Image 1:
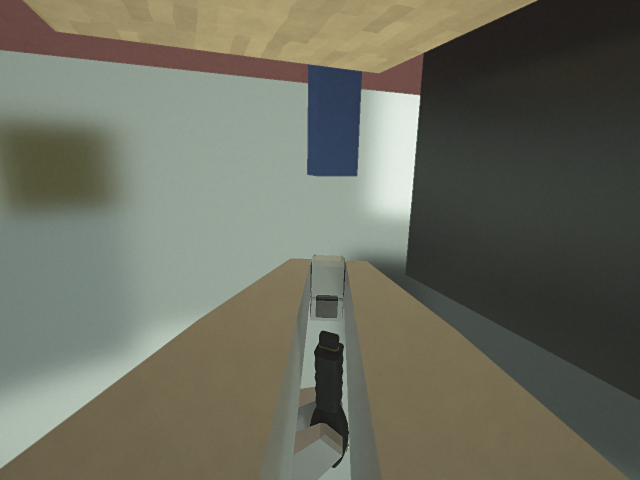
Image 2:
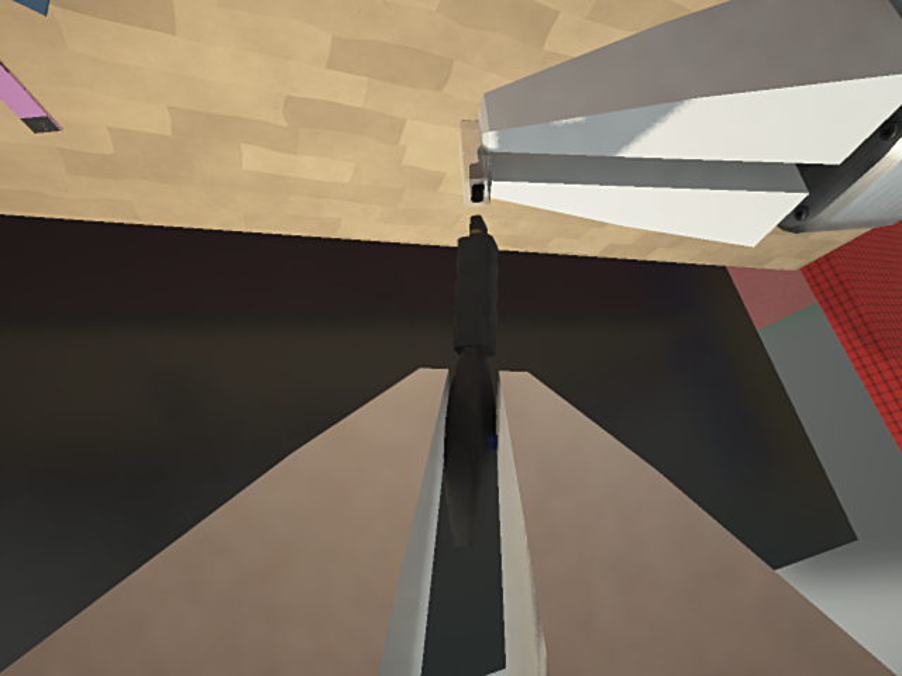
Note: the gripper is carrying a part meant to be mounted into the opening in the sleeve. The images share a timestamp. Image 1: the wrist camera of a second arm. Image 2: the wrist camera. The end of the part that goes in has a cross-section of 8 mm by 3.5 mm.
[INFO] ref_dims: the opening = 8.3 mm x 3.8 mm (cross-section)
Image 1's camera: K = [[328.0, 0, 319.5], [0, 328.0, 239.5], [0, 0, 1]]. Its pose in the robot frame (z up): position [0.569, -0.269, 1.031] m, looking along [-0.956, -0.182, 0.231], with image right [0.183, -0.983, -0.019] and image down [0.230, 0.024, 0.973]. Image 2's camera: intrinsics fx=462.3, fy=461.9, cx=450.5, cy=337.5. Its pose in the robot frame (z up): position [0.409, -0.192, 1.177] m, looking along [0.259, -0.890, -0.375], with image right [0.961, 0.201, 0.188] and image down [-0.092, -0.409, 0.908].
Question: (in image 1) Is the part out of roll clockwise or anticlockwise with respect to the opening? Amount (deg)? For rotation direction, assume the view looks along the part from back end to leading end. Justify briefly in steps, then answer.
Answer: Across its leading end, its midline runs from (319, 332) to (338, 337)
Matched to the opening, that would run from (319, 334) to (339, 335)
So it's rolled about 19° anticlockwise
Final answer: 19° anticlockwise

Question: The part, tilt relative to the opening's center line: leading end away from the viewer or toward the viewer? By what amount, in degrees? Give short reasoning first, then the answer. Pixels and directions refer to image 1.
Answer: Leading end at (329, 335)
50 mm back along its center line: (329, 416)
If it were straight, that would be at (325, 427)
The difference has a component of 10.6 px away from the viewer
At about 1.9 px/mm, that's 10.6 / 1.9 = 5.6 mm
Its back end leans asin(5.6 / 50) = 6° that way, so its leading end points toward the viewer
Final answer: 6° toward

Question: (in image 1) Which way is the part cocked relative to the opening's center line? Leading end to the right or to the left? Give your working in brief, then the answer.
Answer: Leading end at (329, 335)
50 mm back along its center line: (329, 416)
If it were straight, that would be at (325, 427)
The difference has a component of 3.4 px to the right
At about 2.19 px/mm, that's 3.4 / 2.19 = 1.6 mm
Its back end leans asin(1.6 / 50) = 2° that way, so its leading end points to the left
Final answer: left

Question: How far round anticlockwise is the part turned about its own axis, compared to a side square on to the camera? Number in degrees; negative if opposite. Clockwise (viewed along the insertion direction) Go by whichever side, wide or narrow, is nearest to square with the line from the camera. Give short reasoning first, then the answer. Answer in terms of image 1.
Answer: Across its leading end, its midline runs from (319, 332) to (338, 337)
Square to the camera, that would run from (319, 335) to (339, 335)
So it's rolled about 20° anticlockwise
Final answer: +20

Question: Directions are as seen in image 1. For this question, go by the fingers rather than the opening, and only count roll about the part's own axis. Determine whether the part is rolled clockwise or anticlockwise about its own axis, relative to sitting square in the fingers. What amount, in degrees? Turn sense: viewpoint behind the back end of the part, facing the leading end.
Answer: 18° anticlockwise
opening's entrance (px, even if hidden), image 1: (326, 315)
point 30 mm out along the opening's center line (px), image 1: (324, 376)
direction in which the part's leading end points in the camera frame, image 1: [-0.01, -0.89, -0.45]
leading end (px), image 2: (478, 222)
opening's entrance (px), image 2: (477, 193)
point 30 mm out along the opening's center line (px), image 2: (487, 282)
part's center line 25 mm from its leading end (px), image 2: (476, 300)
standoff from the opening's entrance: 9.5 mm
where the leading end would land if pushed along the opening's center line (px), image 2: (476, 196)
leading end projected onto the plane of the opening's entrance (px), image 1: (329, 314)

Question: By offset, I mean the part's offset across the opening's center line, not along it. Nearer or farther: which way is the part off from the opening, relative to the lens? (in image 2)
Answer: Farther

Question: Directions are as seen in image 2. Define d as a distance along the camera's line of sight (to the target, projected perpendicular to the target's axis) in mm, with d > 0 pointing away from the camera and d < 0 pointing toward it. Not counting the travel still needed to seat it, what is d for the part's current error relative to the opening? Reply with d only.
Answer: 1.3

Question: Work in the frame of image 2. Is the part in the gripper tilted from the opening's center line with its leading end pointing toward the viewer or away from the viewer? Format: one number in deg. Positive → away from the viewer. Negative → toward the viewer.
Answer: -1
